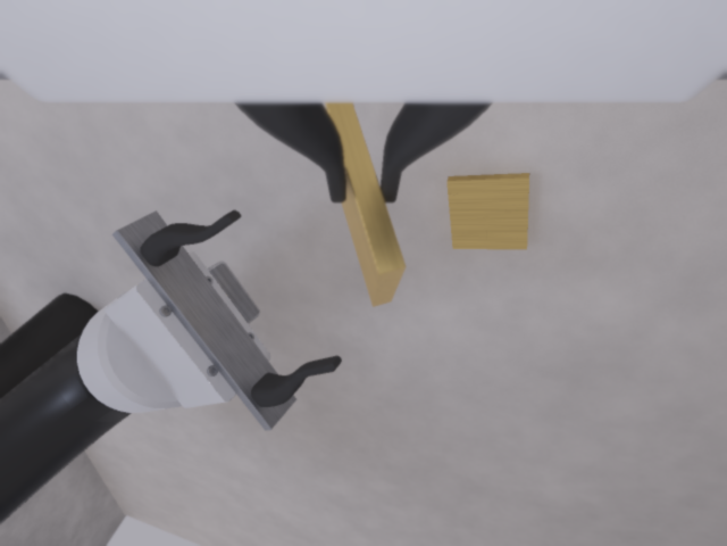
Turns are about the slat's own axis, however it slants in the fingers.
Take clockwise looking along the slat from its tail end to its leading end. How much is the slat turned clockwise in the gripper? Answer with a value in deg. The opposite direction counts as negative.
-16
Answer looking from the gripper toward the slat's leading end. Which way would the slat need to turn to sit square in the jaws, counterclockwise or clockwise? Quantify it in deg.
Clockwise, 16°
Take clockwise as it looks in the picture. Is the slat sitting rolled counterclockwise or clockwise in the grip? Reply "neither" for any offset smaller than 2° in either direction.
Counterclockwise
